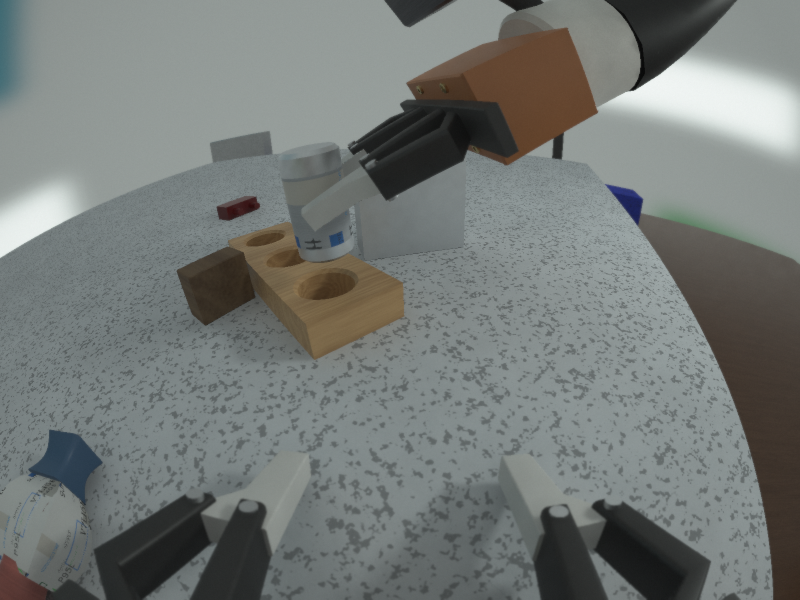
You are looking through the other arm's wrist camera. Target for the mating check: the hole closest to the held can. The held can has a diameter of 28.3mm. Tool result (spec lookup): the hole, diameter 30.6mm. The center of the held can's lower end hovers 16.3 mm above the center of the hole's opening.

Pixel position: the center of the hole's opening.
[325, 282]
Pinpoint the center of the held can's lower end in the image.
[327, 251]
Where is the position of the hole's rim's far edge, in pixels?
[323, 270]
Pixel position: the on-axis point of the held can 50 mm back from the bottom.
[308, 153]
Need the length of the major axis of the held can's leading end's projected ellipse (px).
48 px
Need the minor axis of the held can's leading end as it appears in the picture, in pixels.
20 px
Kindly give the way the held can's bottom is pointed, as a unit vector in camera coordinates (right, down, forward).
[0.10, 0.82, 0.57]
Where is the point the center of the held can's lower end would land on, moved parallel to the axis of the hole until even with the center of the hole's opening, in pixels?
[331, 280]
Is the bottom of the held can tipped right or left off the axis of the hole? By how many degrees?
Right, 4 deg
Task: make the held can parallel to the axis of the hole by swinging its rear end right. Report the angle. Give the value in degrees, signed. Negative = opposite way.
4
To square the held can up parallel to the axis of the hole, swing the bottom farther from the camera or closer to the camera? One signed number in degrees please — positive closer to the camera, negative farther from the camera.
3
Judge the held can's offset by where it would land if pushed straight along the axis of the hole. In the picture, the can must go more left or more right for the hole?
More left
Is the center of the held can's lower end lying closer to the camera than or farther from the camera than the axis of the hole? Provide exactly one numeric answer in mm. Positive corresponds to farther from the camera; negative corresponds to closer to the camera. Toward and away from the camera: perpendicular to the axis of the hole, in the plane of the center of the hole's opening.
1.7
